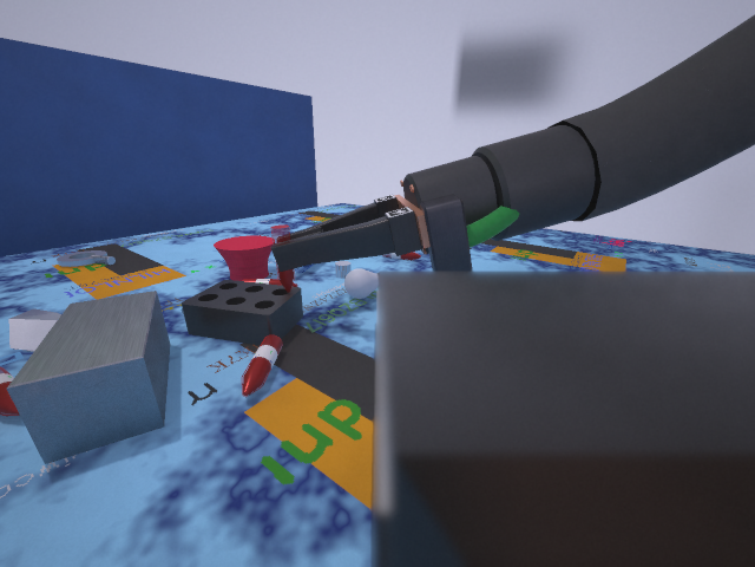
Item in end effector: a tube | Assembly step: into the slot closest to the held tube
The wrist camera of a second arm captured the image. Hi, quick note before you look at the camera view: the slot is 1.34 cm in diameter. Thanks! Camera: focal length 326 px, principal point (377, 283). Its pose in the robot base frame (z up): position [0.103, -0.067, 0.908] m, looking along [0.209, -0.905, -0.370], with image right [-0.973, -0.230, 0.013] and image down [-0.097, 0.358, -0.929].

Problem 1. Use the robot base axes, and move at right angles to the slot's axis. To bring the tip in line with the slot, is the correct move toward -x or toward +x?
+x
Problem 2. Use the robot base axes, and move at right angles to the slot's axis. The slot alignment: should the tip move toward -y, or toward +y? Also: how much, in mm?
2.1 mm +y
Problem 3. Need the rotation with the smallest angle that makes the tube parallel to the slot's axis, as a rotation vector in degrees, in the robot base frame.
[0, -2, 0]
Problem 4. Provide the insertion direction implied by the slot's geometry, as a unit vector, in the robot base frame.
[0.00, 0.00, -1.00]
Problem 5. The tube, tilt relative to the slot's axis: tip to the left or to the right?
right
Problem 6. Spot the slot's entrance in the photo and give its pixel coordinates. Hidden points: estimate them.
(280, 292)
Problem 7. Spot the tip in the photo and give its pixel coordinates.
(288, 291)
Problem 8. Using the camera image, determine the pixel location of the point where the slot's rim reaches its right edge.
(290, 291)
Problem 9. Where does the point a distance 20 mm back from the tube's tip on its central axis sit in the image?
(285, 266)
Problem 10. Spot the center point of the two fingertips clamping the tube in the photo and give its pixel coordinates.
(279, 253)
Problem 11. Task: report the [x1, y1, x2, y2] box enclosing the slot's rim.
[271, 288, 290, 295]
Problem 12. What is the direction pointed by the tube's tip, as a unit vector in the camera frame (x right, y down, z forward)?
[0.03, 0.93, 0.36]
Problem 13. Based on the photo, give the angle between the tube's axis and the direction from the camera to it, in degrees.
69
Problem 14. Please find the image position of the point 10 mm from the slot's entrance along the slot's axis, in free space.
(279, 279)
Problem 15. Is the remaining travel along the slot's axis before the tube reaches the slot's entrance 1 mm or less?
yes
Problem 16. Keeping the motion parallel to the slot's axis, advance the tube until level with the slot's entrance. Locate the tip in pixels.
(288, 291)
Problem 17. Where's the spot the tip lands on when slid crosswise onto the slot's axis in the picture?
(280, 291)
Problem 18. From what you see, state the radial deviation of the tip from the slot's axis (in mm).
5.7
